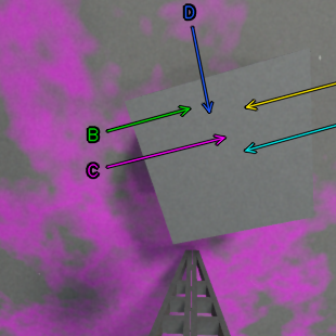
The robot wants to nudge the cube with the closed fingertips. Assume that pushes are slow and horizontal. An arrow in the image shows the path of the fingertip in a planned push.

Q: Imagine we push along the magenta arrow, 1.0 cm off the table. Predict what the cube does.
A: It slides along with almost no turn.
